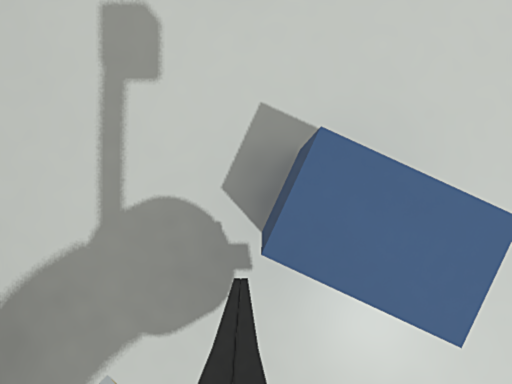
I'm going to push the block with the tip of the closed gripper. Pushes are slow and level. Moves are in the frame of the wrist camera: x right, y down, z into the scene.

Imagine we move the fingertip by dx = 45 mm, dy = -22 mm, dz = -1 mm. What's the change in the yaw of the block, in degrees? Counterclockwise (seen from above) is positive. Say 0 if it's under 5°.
-15

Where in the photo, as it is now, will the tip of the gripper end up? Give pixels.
(334, 244)

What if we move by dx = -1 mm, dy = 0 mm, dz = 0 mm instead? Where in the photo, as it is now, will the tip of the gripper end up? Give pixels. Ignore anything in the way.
(238, 289)

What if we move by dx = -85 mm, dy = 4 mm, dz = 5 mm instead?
(72, 294)
